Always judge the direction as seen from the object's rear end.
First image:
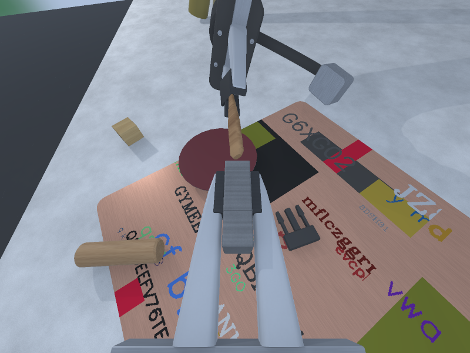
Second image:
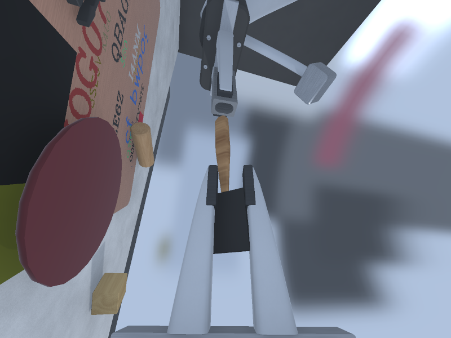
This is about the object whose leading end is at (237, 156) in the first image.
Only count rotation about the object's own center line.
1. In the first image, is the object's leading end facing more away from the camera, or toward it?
Toward
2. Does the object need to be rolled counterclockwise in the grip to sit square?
No
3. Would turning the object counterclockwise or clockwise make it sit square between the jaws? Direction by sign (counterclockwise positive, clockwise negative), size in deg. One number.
-27
